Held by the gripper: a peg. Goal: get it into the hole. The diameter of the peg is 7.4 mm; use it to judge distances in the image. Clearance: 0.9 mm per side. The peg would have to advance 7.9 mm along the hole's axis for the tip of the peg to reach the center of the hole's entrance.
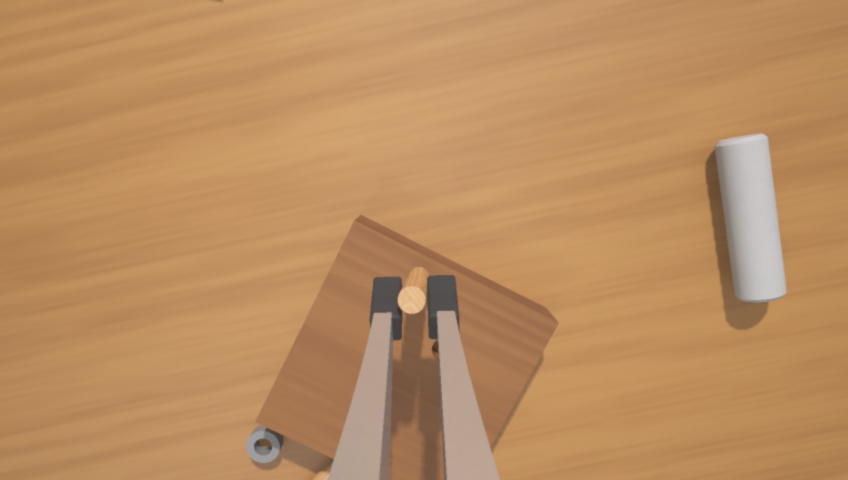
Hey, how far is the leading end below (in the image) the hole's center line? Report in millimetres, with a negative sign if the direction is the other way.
-29
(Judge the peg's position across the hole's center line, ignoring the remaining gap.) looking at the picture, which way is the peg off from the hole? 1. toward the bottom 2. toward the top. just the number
2
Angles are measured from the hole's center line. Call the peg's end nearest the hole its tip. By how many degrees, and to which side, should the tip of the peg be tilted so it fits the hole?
2° to the left
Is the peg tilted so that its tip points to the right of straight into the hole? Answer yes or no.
yes
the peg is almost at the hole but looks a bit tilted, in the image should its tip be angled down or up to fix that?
its tip should be angled up.
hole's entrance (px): (444, 349)
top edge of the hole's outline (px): (444, 337)
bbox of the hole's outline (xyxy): [431, 337, 456, 361]
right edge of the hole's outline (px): (456, 349)
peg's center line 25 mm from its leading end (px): (415, 287)
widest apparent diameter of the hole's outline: 25 px
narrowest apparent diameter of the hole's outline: 24 px
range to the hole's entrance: 22.5 cm
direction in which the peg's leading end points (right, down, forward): [0.03, -0.06, 1.00]
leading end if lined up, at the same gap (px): (444, 356)
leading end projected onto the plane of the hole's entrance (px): (419, 273)
